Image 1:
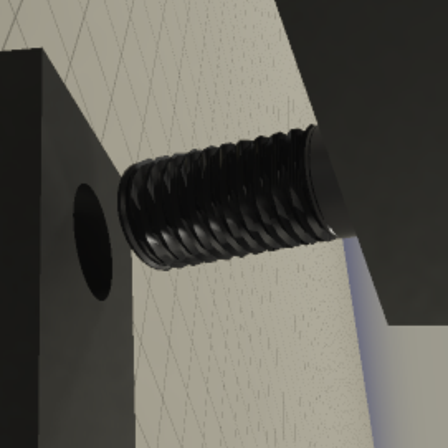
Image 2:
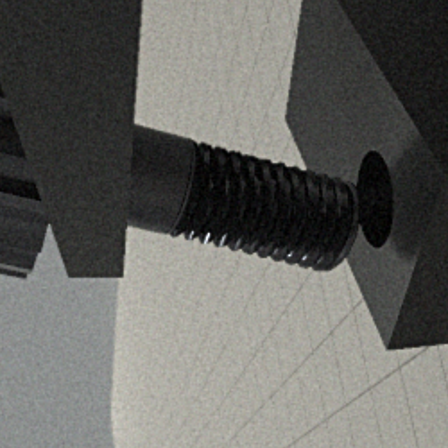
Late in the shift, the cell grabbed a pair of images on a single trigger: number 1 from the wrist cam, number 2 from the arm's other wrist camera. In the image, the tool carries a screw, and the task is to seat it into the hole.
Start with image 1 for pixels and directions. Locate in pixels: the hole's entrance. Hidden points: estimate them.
(93, 242)

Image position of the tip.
(149, 217)

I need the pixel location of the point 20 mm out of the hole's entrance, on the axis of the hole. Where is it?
(322, 219)

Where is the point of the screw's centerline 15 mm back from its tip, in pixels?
(300, 187)

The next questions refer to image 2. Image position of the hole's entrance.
(374, 199)

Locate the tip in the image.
(337, 227)

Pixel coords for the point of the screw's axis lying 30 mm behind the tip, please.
(57, 157)

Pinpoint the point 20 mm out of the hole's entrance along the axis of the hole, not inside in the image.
(186, 218)

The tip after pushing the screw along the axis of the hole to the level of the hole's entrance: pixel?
(379, 222)

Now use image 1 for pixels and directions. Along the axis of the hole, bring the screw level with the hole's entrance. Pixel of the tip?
(97, 222)

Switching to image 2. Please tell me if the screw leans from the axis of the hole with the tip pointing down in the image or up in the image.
down

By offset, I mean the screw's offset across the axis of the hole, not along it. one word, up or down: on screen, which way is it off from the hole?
down

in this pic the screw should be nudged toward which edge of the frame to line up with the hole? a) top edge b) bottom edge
a

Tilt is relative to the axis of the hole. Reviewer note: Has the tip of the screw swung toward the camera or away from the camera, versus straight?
The tip has swung 9° away from the camera.

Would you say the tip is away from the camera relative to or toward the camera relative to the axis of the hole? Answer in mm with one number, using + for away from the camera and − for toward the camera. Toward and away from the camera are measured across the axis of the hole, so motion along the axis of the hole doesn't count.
-1.2

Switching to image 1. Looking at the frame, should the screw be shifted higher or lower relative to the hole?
Lower

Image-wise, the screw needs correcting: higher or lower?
Lower

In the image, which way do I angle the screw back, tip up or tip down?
Tip up

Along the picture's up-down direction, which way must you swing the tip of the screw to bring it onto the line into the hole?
Upward
